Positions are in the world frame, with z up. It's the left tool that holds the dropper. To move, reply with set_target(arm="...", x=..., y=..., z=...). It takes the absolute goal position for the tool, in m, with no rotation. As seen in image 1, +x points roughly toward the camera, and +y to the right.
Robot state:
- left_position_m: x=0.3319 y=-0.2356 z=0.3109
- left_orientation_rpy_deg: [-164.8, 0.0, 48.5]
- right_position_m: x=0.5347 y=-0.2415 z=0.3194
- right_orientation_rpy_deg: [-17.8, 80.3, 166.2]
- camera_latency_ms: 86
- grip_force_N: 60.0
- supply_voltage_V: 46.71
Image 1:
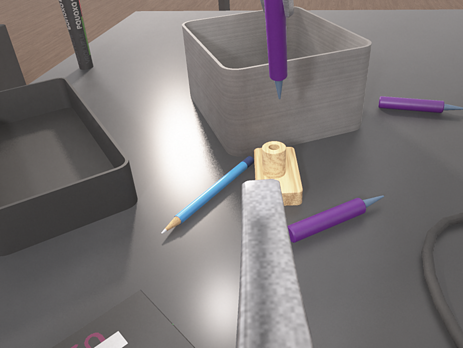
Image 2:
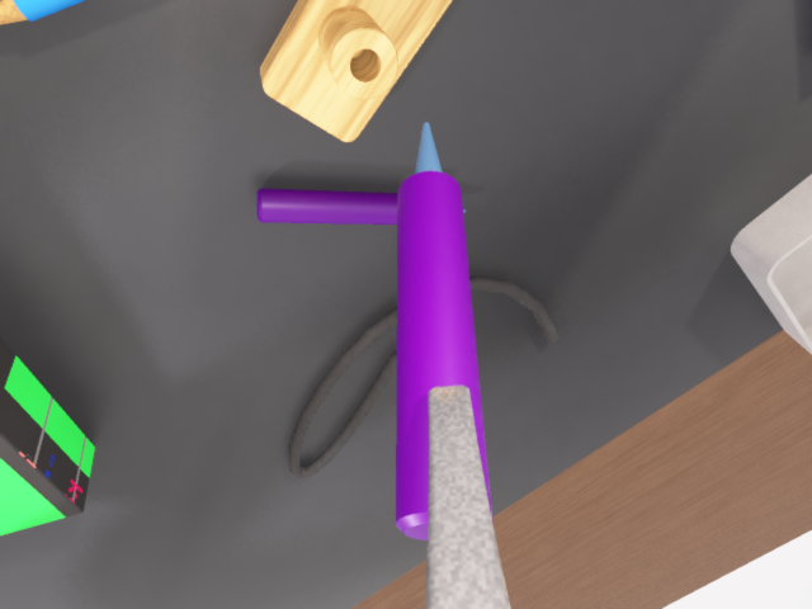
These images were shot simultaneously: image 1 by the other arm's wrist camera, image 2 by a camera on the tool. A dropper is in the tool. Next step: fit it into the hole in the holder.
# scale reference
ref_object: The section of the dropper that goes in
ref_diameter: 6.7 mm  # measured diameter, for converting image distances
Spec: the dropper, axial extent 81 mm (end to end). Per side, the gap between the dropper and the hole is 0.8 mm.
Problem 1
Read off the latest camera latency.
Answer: 86 ms
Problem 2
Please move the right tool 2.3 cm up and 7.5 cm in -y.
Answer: set_target(arm="right", x=0.5347, y=-0.3165, z=0.3424)
